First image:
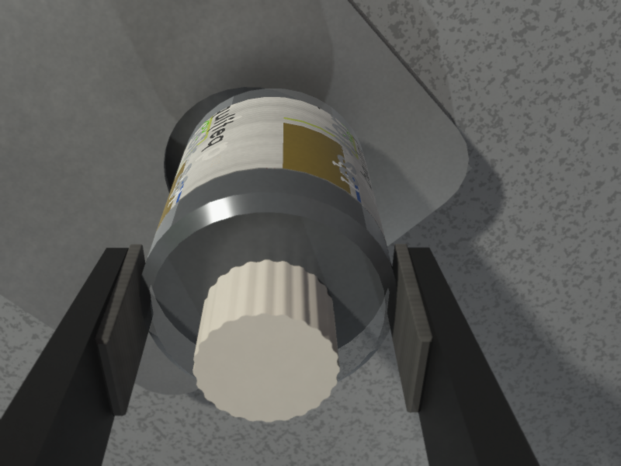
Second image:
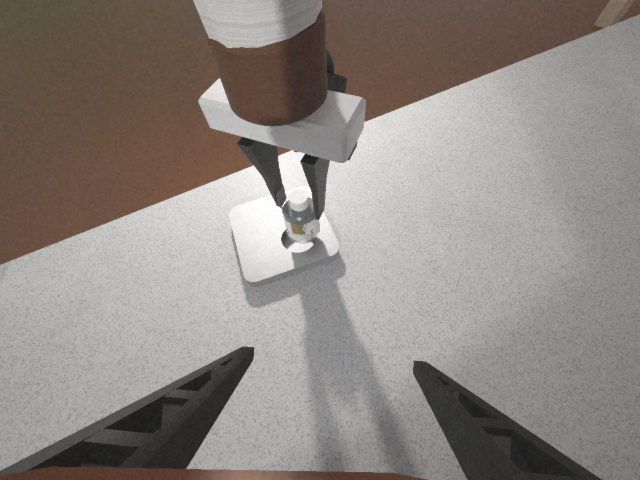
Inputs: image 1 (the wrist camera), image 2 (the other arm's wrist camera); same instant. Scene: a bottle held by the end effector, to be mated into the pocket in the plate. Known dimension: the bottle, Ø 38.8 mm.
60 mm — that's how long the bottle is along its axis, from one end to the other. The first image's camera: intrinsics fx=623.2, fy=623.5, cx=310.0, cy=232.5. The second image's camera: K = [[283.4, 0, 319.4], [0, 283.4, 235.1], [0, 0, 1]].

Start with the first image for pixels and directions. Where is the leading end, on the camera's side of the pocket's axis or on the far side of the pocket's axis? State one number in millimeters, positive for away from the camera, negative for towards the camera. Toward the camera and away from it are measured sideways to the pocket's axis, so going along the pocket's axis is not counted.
-6
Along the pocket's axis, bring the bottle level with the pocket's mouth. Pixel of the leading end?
(275, 152)
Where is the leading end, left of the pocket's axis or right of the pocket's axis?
right
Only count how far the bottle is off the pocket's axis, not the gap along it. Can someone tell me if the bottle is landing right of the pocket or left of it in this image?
It's landing right of it.
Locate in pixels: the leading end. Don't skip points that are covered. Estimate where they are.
(275, 173)
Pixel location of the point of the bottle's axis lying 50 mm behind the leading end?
(268, 321)
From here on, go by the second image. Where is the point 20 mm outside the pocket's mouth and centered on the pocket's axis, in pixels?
(296, 227)
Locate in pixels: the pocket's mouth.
(298, 237)
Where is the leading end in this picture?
(303, 230)
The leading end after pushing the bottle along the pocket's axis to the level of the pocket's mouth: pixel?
(304, 235)
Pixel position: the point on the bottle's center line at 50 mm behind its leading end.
(299, 202)
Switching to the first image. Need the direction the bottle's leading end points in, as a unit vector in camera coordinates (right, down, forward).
[-0.03, -0.52, 0.86]
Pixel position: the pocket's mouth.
(253, 173)
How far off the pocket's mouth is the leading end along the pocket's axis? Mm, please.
11 mm
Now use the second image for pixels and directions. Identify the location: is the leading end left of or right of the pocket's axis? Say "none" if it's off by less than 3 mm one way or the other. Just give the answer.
right
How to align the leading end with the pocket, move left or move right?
left
